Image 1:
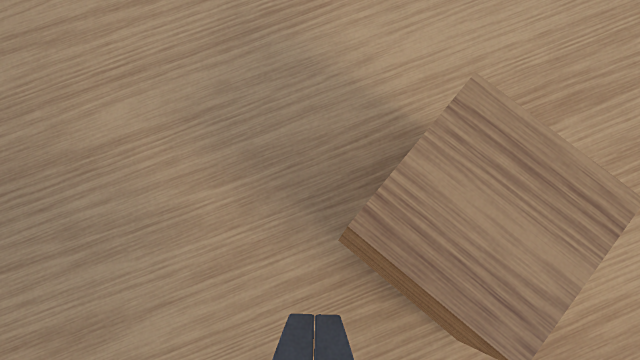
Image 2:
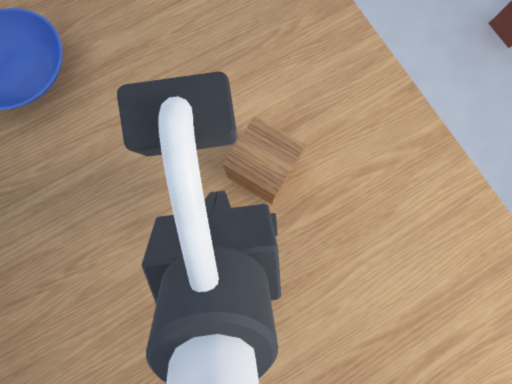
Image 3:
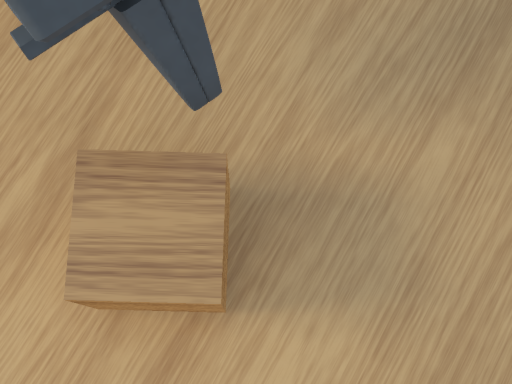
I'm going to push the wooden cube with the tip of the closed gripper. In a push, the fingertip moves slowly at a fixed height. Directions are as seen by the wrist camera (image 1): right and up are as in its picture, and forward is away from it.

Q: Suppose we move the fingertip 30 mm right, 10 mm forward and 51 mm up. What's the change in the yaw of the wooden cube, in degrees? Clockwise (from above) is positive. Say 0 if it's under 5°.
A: 46

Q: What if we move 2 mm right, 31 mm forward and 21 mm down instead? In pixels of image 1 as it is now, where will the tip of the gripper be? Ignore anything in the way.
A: (322, 357)
